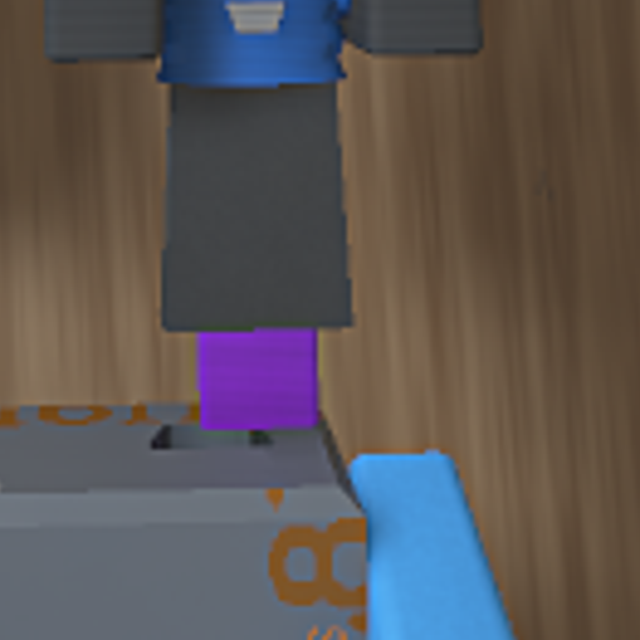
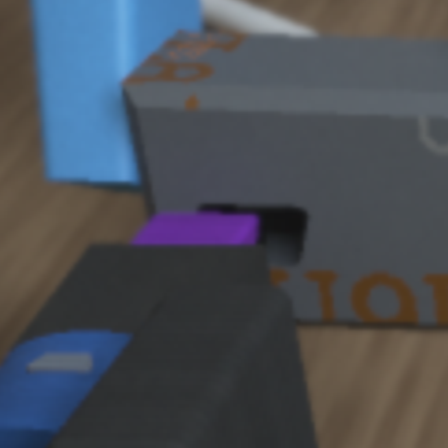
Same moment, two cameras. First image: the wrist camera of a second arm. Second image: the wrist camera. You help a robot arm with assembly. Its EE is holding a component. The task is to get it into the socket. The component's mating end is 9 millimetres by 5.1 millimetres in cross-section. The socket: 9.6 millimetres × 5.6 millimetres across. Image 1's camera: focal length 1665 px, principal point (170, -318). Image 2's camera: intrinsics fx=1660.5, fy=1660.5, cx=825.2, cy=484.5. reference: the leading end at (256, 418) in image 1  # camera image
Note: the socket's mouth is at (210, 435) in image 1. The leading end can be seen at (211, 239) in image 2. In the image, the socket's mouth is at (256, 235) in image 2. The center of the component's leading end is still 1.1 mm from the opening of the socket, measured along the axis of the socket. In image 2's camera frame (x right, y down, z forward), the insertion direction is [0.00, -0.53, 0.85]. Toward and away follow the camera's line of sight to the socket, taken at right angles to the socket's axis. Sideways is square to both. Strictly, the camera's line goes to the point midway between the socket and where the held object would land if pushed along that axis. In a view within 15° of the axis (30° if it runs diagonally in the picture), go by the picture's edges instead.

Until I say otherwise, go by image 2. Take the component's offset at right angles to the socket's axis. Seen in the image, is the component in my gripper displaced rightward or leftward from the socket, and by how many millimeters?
Leftward, 2.7 mm
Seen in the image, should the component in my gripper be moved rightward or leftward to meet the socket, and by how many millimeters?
Rightward, 2.7 mm
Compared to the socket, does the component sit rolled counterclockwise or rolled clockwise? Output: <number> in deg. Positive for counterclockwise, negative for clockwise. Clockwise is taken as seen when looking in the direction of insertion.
1.6
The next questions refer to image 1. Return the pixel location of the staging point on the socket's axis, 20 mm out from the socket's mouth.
(207, 164)
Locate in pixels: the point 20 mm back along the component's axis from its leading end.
(252, 148)
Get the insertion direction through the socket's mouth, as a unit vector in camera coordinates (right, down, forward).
[0.01, 0.99, -0.12]
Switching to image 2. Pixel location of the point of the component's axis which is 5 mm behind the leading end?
(192, 263)
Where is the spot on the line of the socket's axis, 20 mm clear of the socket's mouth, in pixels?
(179, 340)
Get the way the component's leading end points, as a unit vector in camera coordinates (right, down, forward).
[0.00, -0.53, 0.85]
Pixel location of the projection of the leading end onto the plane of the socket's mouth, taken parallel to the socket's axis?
(215, 234)
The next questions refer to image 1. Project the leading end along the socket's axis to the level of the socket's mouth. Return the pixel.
(256, 434)
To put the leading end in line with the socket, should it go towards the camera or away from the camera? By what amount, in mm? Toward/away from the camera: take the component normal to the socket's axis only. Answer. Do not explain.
0.3 mm towards
